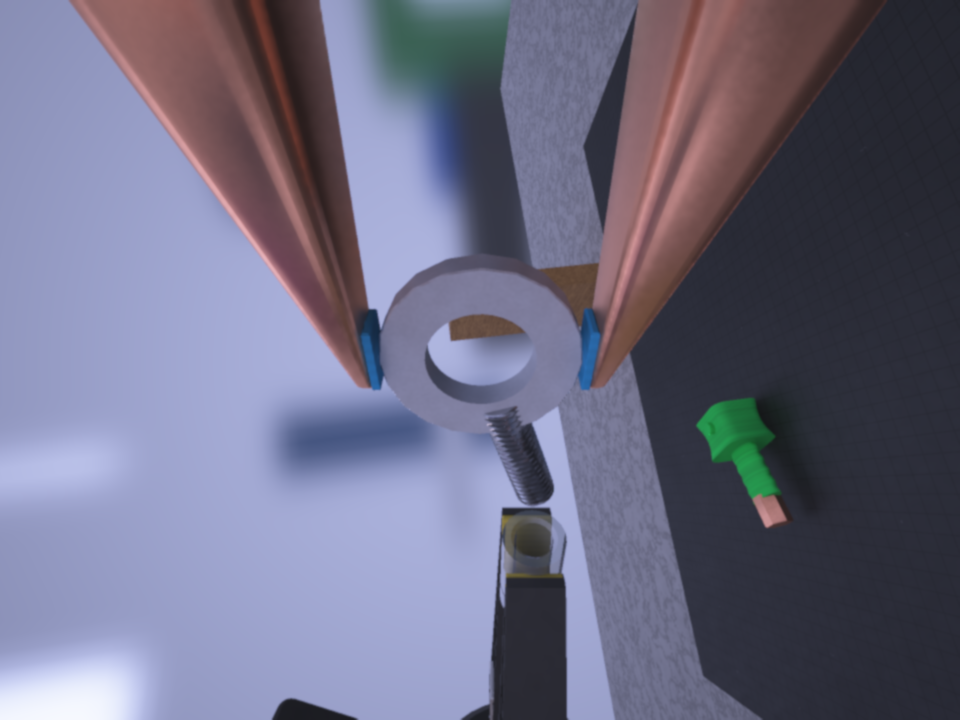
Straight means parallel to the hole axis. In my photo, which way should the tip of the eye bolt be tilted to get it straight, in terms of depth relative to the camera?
Toward the camera
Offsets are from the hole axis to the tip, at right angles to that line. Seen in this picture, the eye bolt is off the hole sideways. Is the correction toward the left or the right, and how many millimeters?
Toward the right, 0.9 mm
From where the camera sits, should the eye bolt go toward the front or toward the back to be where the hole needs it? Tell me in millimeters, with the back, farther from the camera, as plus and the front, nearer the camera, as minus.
+3.6 mm
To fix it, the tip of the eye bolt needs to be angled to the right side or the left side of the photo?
It needs to be angled to the left side.
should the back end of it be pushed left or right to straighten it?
right
